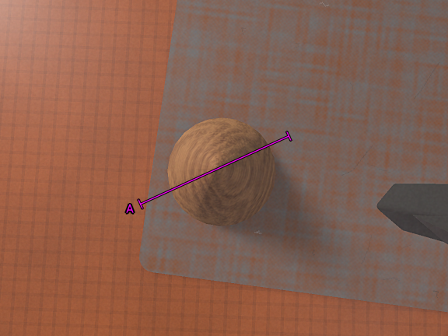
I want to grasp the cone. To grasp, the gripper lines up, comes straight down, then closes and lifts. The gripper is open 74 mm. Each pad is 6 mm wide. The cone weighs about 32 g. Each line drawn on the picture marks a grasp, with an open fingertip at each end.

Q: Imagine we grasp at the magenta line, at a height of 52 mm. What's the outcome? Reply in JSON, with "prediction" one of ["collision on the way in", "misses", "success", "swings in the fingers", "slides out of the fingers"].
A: {"prediction": "misses"}
